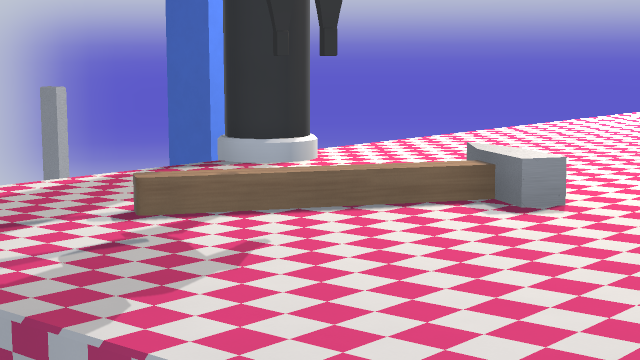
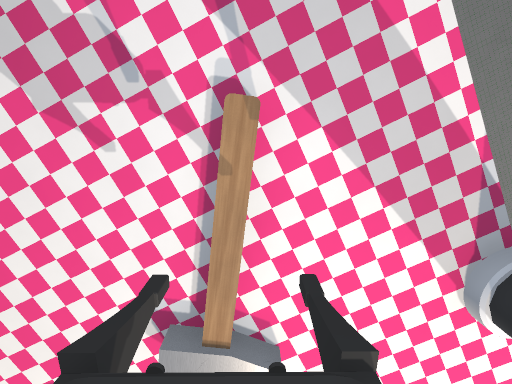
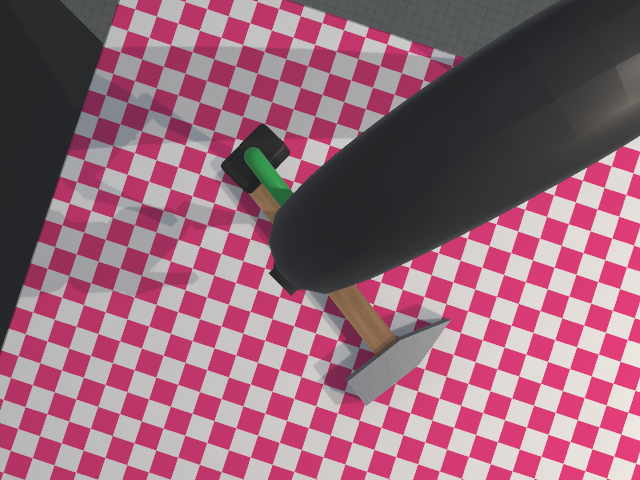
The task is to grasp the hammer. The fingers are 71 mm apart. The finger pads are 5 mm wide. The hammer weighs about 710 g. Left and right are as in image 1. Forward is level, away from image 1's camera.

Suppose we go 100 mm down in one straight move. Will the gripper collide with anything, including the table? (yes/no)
yes
